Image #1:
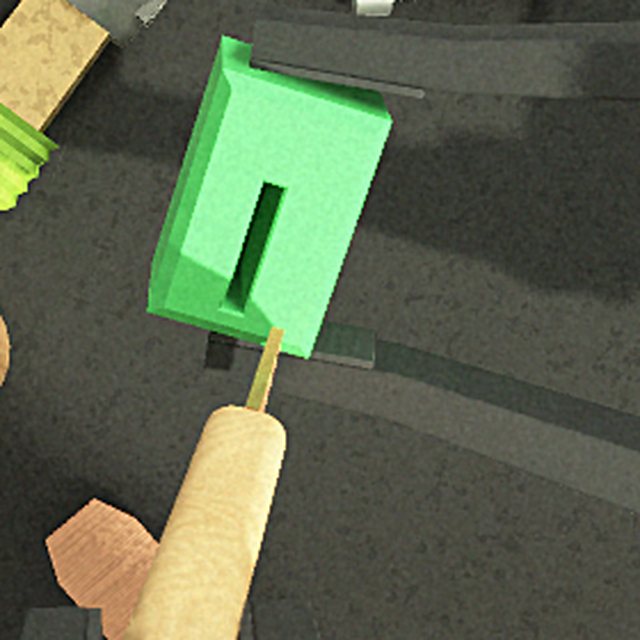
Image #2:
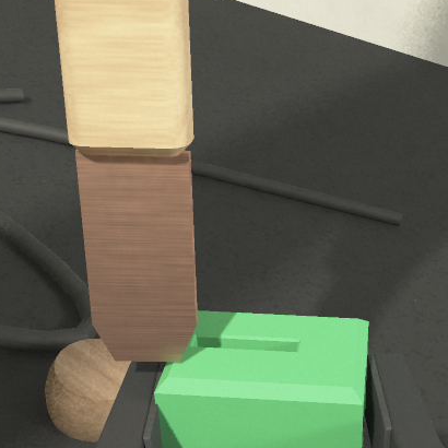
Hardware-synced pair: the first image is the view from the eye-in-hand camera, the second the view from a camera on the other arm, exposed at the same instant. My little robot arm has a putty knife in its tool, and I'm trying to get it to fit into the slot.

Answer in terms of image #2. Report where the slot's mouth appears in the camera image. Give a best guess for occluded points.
(245, 342)
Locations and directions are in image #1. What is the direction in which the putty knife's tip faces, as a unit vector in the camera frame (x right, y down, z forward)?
[0.08, -0.31, 0.95]
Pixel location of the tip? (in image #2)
(148, 360)
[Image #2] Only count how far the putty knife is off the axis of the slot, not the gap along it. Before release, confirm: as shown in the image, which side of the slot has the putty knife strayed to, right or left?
Left
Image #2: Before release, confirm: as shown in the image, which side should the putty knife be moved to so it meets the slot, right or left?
Right
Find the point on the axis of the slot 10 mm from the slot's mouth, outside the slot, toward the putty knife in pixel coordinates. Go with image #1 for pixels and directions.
(254, 270)
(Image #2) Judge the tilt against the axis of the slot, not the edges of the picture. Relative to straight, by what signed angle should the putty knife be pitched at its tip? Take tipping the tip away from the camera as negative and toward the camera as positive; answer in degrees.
-8°
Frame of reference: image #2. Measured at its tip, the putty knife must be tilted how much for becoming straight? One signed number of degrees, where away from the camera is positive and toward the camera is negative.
+8°
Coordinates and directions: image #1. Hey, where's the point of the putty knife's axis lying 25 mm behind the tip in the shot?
(250, 429)
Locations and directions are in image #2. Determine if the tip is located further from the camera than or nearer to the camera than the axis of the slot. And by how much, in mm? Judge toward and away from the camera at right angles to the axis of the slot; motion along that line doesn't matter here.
nearer, 3 mm
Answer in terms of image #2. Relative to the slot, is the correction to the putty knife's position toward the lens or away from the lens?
Away from the lens
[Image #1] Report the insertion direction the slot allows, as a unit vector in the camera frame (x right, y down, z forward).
[-0.05, -0.36, 0.93]
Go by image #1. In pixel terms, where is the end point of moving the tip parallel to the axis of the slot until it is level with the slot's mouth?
(268, 367)
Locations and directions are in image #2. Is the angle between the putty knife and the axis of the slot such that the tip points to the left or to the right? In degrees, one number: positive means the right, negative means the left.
-3
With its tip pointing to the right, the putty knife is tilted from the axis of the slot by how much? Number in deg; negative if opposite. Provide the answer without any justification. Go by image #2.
-3
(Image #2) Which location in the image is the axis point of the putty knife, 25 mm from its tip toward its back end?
(139, 238)
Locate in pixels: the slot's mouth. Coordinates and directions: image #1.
(252, 249)
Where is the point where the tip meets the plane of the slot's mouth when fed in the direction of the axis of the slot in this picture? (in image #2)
(148, 363)
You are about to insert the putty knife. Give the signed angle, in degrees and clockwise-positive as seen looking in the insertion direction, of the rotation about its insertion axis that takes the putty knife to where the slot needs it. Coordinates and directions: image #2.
+5°
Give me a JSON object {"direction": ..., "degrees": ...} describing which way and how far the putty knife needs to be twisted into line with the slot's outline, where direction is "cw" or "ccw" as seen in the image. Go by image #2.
{"direction": "cw", "degrees": 5}
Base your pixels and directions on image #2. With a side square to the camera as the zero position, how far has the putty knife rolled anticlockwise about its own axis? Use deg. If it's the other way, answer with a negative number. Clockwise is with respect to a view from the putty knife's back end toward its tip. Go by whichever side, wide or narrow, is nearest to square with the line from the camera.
-14
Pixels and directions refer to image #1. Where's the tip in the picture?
(268, 369)
